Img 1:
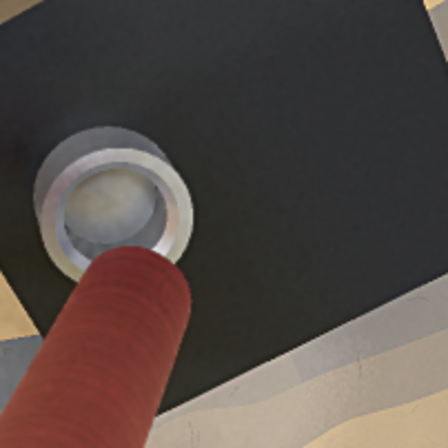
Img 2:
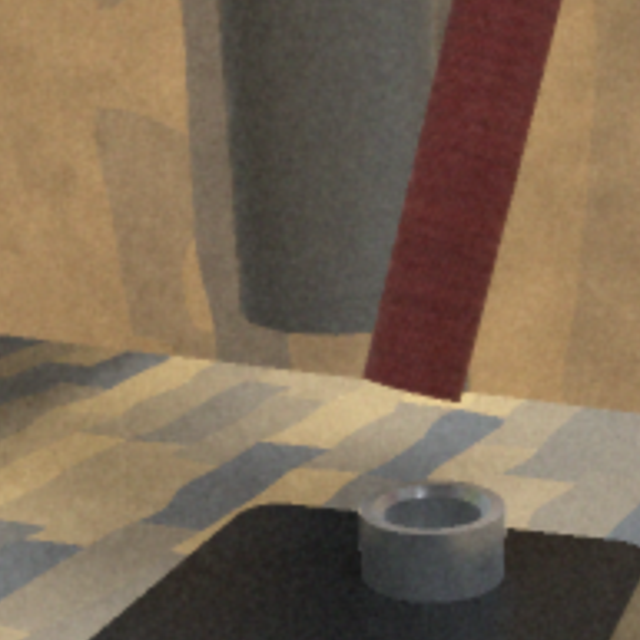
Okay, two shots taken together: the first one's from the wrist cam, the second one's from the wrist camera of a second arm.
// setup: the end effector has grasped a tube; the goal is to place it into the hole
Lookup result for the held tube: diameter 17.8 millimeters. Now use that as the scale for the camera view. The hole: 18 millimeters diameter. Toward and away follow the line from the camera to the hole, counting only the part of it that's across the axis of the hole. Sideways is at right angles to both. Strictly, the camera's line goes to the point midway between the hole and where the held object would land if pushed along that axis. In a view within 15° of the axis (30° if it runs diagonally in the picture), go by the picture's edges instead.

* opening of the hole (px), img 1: (117, 221)
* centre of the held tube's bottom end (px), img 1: (134, 299)
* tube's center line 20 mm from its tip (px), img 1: (109, 354)
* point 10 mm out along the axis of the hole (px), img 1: (127, 242)
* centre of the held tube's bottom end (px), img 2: (411, 389)
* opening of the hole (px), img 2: (431, 506)
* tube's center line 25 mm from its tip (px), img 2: (446, 247)
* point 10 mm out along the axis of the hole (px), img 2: (430, 453)
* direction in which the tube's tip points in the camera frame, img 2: [-0.24, 0.94, 0.22]
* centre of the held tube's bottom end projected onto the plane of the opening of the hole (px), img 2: (414, 497)
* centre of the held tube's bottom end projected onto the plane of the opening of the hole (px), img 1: (114, 249)
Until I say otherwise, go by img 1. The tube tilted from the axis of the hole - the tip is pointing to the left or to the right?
right
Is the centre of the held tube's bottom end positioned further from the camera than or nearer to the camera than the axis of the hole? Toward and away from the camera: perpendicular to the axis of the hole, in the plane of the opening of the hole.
further
